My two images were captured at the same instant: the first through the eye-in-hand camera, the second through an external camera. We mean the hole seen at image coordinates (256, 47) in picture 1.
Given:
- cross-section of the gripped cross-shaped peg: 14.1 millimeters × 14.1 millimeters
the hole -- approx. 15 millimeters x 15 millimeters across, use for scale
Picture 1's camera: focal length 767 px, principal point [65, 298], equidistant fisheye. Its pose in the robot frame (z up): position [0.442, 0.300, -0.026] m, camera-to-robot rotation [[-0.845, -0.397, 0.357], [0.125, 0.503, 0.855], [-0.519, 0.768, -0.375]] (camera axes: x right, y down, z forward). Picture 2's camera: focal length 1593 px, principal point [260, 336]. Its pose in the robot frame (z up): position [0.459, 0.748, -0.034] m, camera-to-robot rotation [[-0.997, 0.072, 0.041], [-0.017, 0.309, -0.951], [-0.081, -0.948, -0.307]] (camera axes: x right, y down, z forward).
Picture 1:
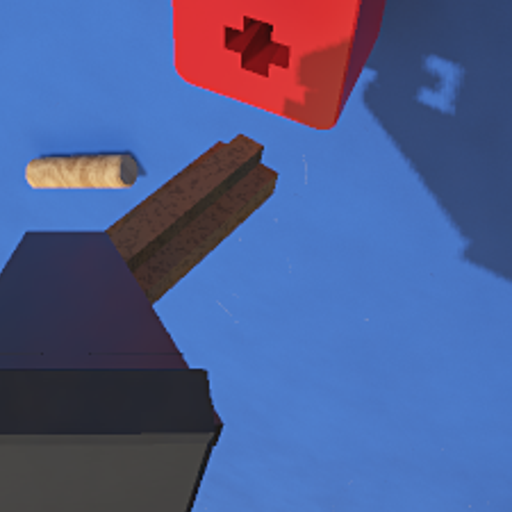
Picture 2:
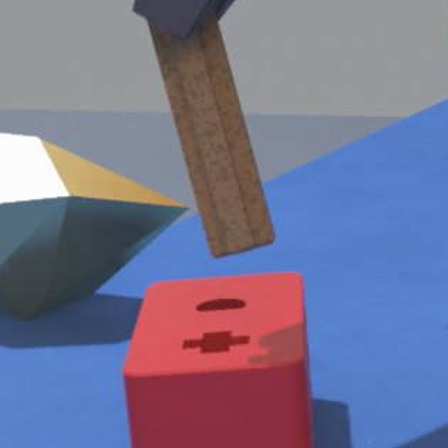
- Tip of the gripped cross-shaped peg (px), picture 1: [249, 164]
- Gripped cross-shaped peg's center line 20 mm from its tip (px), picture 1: [190, 214]
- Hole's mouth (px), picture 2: [216, 342]
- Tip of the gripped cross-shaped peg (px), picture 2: [244, 251]
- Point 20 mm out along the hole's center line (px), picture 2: [207, 256]
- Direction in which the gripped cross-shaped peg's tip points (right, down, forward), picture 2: [0.26, 0.96, 0.09]
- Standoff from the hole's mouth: 23 mm
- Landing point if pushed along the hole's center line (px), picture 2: [253, 353]
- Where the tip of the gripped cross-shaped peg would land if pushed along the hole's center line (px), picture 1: [290, 93]
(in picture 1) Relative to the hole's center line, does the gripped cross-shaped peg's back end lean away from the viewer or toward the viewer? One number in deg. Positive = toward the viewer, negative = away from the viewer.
8
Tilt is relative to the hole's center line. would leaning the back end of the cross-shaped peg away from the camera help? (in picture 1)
yes
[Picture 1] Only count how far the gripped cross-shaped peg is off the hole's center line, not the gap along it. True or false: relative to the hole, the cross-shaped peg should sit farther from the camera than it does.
False
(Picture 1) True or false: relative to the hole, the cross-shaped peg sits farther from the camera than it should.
True
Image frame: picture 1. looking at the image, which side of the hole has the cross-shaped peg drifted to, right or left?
right
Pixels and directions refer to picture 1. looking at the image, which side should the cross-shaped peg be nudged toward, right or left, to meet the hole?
left
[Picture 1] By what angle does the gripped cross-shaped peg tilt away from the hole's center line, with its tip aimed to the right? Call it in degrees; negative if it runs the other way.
14
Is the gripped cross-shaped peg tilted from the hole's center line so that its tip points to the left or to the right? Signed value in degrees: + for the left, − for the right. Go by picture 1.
-14
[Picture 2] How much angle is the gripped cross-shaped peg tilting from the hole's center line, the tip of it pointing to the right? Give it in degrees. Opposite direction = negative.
10
